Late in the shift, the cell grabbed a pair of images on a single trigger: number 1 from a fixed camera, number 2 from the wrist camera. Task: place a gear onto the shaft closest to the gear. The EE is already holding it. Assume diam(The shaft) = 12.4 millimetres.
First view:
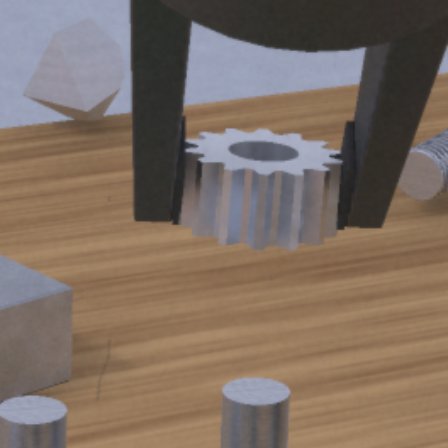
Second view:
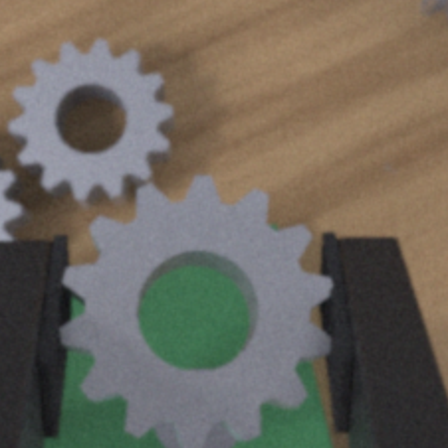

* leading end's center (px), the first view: (257, 224)
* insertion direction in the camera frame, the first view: [-0.05, 0.93, 0.36]
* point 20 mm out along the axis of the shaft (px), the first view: (260, 289)
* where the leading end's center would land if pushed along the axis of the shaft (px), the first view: (252, 365)
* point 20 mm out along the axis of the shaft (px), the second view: (197, 420)
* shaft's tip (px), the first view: (256, 391)
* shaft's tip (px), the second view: (199, 414)

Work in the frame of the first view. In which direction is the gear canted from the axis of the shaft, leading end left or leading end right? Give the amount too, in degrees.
2 degrees left

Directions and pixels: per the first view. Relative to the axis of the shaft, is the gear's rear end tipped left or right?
right

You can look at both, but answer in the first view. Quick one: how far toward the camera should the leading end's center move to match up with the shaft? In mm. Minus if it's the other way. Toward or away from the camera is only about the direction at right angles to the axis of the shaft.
11.6

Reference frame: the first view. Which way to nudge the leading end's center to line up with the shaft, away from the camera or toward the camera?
toward

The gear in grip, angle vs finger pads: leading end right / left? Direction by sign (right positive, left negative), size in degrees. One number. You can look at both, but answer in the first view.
-2
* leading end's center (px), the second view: (194, 320)

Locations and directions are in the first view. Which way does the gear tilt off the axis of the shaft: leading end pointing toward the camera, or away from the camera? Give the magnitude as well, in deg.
3 degrees toward

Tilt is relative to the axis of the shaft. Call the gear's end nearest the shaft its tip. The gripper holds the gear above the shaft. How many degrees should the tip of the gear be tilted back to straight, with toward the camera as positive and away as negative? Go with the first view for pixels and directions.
-3°
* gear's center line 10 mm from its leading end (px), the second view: (196, 313)
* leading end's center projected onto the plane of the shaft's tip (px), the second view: (196, 328)

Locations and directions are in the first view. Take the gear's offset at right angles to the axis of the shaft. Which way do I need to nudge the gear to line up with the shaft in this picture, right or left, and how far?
Right, 0.9 mm
